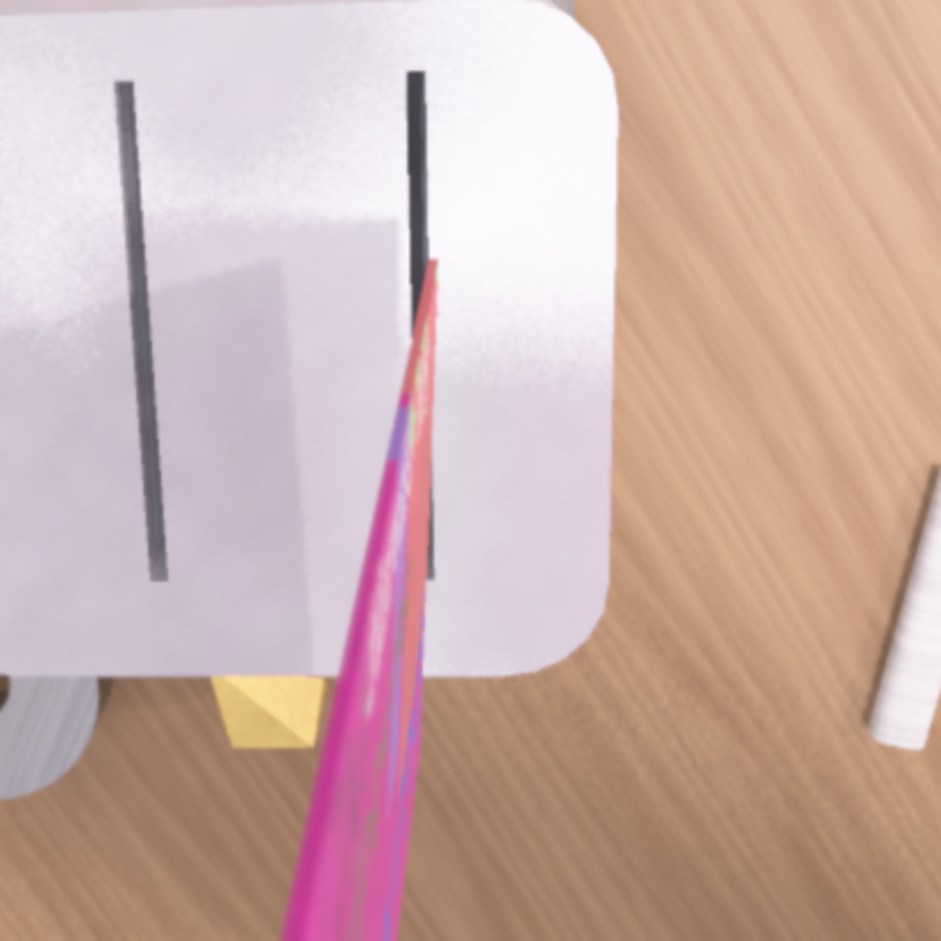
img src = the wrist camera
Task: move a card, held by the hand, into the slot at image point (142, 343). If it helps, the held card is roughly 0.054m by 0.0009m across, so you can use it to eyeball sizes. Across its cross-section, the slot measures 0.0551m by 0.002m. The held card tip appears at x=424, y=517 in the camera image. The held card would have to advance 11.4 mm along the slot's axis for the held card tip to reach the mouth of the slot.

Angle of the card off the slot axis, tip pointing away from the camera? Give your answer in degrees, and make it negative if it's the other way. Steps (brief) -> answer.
If it were straight, the card would be seen about 25° from end-on
It's seen about 29° from end-on
Its tail end leans 29 - 25 = 4° away from the camera, so its tip points towards the camera
Answer: -4
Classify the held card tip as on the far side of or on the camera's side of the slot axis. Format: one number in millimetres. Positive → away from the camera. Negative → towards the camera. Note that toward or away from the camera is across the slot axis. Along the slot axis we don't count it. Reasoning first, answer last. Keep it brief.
Tip at x=424, y=517, slot at x=142, y=343
Gap along the axis ≈ 11.4 mm
Pushed straight in, it lands at x=421, y=470
Its miss has a component of 70.1 px away from the camera
Scale that way ≈ 8.9 px/mm
Offset = 70.1 / 8.9 = 7.9 mm
Answer: 7.9
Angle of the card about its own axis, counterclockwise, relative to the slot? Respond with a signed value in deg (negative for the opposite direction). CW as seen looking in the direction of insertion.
-3
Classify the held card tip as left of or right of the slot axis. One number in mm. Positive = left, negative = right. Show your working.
Tip at x=424, y=517, slot at x=142, y=343
Gap along the axis ≈ 11.4 mm
Pushed straight in, it lands at x=421, y=470
Its miss has a component of 299.2 px right
Scale that way ≈ 9.51 px/mm
Offset = 299.2 / 9.51 = 31.5 mm
Answer: -31.5
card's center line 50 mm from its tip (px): x=368, y=892
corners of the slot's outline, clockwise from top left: x=113, y=84, x=133, y=83, x=168, y=579, x=149, y=579
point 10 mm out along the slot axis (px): x=125, y=375
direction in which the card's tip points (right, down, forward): [0.17, -0.32, 0.93]
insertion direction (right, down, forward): [0.07, -0.26, 0.96]
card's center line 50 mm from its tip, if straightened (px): x=442, y=853
